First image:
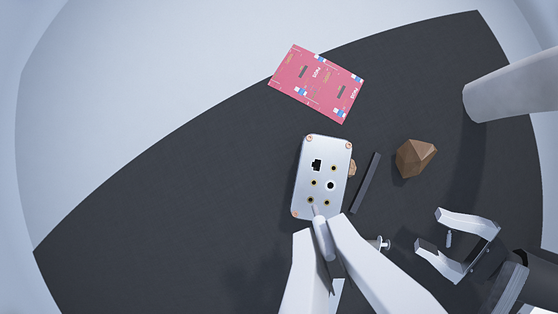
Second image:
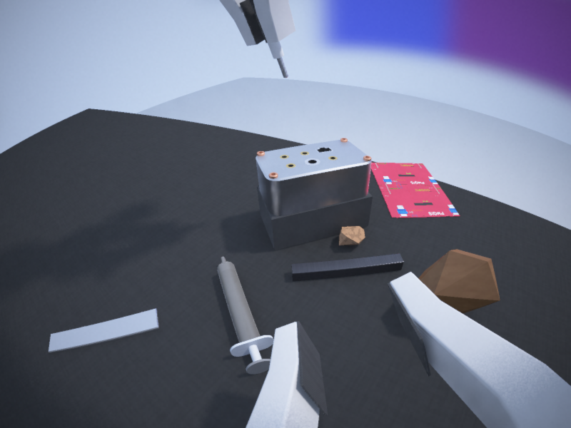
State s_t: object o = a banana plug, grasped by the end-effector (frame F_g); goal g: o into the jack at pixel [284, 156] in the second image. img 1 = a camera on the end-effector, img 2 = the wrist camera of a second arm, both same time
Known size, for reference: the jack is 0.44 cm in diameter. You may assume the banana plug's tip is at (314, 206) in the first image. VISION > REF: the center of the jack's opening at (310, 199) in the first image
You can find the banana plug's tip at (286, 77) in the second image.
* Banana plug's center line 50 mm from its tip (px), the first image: (329, 256)
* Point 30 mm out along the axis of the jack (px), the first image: (313, 205)
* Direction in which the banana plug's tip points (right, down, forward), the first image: [0.00, -0.29, 0.96]
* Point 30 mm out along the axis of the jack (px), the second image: (282, 122)
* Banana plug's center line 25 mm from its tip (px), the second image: (275, 48)
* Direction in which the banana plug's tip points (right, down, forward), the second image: [0.30, 0.62, 0.72]
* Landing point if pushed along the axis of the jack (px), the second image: (290, 153)
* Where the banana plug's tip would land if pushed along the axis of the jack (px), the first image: (307, 192)

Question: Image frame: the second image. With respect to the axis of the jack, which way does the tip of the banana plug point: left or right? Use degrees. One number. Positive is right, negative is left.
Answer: 15

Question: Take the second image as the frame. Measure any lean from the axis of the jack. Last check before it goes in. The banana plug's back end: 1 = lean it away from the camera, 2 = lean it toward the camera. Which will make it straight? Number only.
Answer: 1

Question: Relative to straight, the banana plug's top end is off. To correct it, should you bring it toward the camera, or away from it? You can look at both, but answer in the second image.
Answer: away

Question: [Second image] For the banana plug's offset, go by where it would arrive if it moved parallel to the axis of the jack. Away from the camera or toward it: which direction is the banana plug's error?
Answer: Away from the camera.

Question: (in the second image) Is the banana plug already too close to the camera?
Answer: No

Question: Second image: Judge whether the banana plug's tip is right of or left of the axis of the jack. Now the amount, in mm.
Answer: Right, 5.1 mm

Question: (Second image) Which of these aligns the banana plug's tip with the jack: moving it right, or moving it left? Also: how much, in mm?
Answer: Left, 5.1 mm
